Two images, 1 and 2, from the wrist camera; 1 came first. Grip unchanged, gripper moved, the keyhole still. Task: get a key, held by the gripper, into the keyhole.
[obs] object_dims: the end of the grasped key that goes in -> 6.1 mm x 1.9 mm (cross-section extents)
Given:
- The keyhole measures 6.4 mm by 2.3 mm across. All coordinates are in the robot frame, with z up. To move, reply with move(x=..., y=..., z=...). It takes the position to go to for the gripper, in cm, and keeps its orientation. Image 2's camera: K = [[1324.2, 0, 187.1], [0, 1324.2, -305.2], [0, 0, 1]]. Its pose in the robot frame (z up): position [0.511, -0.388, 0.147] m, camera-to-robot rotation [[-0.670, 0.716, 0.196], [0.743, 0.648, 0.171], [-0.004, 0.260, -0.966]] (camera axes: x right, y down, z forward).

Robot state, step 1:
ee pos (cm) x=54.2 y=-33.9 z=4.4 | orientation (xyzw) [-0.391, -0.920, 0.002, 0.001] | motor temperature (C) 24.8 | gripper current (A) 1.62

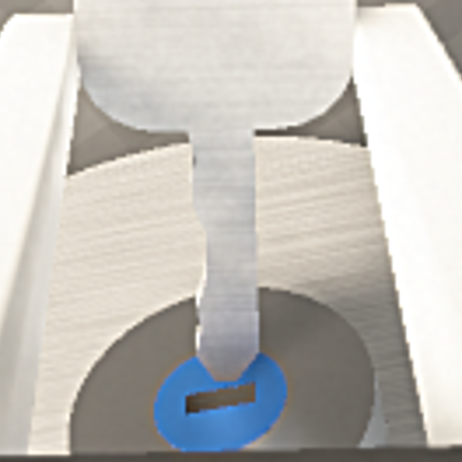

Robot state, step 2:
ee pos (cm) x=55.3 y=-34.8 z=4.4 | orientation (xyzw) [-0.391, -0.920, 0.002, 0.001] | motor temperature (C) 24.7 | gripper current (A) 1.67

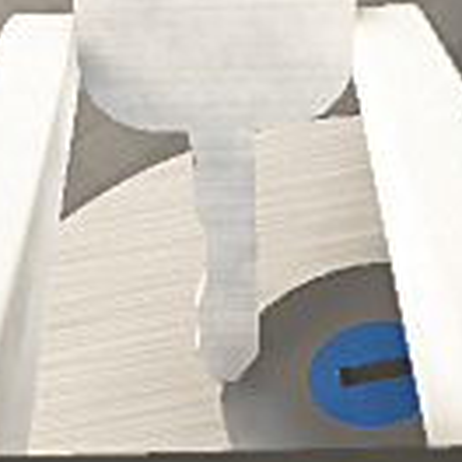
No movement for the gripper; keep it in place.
move(x=55.3, y=-34.8, z=4.4)
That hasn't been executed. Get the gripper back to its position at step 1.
move(x=54.2, y=-33.9, z=4.4)
